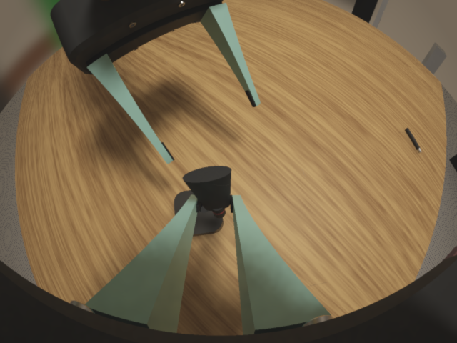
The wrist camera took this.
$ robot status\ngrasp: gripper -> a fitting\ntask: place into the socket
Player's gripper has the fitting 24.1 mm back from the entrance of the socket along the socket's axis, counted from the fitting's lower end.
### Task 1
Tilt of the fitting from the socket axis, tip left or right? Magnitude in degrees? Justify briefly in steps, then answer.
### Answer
Tip at (219, 212)
30 mm back along its center line: (212, 192)
If it were straight, that would be at (215, 201)
The difference has a component of 3.2 px left
At about 1.97 px/mm, that's 3.2 / 1.97 = 1.6 mm
Its back end leans asin(1.6 / 30) = 3° that way, so its tip points right
=> right, 3°

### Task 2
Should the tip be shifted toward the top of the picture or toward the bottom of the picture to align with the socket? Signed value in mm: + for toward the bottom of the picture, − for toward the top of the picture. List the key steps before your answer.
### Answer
Tip at (219, 212), socket at (204, 207)
Gap along the axis ≈ 24.1 mm
Pushed straight in, it lands at (221, 218)
Its miss has a component of 10.9 px toward the bottom of the picture
Scale that way ≈ 1.25 px/mm
Offset = 10.9 / 1.25 = 8.7 mm
=> -8.7

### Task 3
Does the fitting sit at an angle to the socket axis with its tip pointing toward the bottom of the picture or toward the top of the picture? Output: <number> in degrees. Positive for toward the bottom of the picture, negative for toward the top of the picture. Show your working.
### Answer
Tip at (219, 212)
30 mm back along its center line: (212, 192)
If it were straight, that would be at (215, 201)
The difference has a component of 9.6 px toward the top of the picture
At about 1.9 px/mm, that's 9.6 / 1.9 = 5.1 mm
Its back end leans asin(5.1 / 30) = 10° that way, so its tip points toward the bottom of the picture
=> 10

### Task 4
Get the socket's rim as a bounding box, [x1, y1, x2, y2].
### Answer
[198, 201, 209, 212]

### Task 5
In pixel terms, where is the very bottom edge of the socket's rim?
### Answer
(203, 212)

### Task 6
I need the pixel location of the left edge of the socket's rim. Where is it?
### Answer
(198, 207)

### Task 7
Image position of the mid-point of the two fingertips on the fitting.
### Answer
(215, 197)

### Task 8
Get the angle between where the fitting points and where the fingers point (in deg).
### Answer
49°

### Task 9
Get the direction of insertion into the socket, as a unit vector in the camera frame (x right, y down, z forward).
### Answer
[0.02, 0.39, 0.92]

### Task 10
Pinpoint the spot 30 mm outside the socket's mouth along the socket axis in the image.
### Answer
(197, 197)

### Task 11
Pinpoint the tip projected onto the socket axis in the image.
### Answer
(198, 199)

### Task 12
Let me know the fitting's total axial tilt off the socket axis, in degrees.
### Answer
10°
